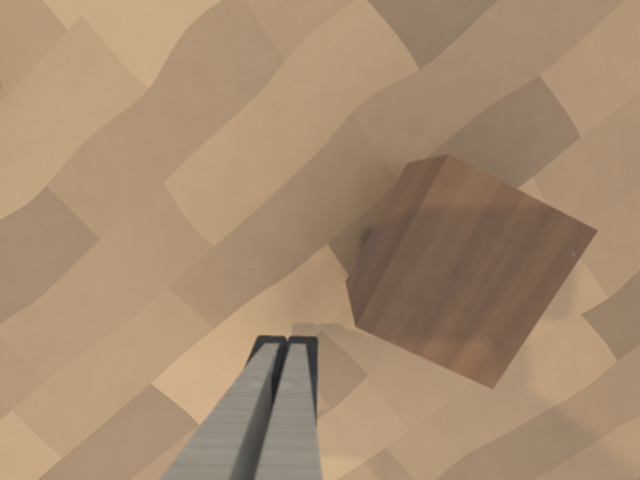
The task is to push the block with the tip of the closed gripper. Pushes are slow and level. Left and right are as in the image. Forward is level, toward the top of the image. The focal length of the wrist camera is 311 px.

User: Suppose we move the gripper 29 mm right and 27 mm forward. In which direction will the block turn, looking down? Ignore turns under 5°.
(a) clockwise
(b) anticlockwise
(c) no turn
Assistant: a

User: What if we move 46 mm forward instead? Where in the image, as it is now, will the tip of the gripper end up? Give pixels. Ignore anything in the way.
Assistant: [284, 214]

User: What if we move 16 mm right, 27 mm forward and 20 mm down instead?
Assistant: [335, 262]

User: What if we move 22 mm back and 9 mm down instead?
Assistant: [291, 403]
